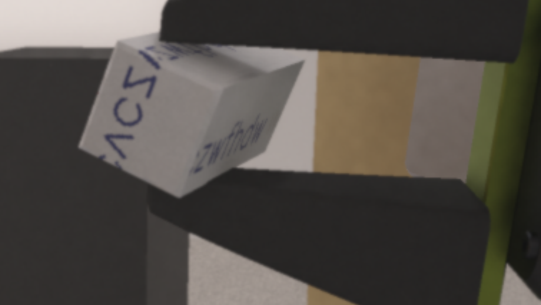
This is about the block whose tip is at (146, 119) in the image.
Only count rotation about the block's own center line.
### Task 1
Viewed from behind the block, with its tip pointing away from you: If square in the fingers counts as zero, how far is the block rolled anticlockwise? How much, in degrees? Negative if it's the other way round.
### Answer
+17
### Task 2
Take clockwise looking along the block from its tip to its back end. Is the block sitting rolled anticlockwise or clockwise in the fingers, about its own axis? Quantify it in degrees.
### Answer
clockwise, 17°
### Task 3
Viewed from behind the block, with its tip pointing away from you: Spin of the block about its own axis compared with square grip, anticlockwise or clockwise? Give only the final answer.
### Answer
anticlockwise
